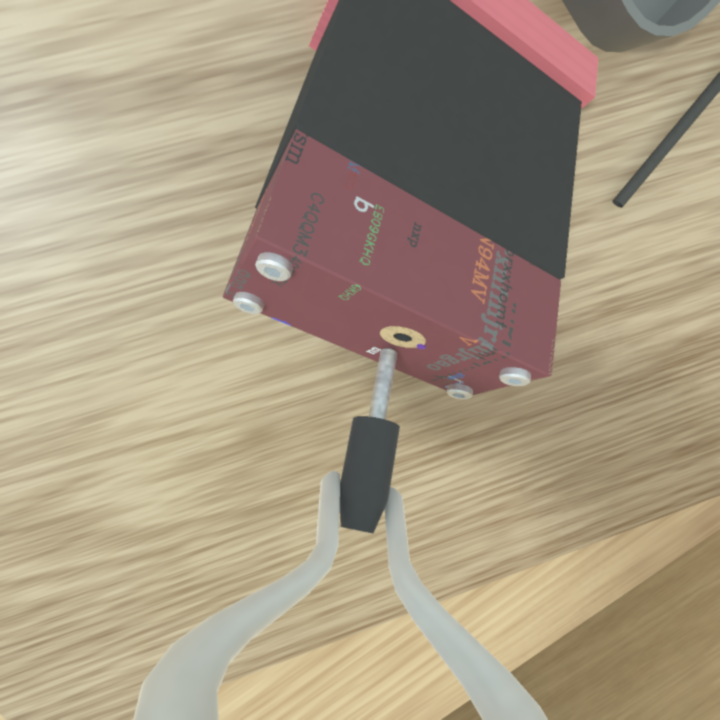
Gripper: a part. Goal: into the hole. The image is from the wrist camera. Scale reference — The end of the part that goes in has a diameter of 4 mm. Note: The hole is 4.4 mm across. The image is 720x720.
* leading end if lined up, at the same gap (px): (402, 339)
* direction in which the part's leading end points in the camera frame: [0.19, -0.92, 0.34]

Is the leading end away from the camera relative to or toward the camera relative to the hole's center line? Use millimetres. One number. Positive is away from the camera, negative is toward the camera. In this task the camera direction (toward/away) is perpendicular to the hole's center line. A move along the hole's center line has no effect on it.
8

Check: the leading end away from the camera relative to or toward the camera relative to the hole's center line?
away
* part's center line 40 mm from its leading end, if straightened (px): (348, 522)
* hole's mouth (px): (402, 337)

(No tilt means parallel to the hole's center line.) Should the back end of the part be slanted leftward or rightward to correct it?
It should be slanted leftward.

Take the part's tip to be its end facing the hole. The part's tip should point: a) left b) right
b

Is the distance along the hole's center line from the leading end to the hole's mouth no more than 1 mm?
yes
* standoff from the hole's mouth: 1 mm
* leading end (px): (389, 349)
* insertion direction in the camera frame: [0.23, -0.91, 0.35]
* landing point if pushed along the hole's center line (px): (389, 347)
